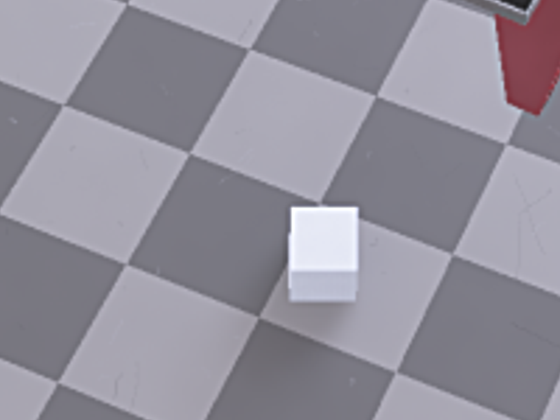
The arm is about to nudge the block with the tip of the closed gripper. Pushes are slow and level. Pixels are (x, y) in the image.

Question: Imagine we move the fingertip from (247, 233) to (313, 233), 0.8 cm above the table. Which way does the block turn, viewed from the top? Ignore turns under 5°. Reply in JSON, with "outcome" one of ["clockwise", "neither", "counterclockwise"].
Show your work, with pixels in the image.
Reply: In the image, it goes mostly right.
The center of mass is at (323, 254). Projected to the push's height, it's at (323, 259).
The push's line passes above the center of mass.
Pushing right, above the center of mass, turns it clockwise.
Answer: {"outcome": "clockwise"}
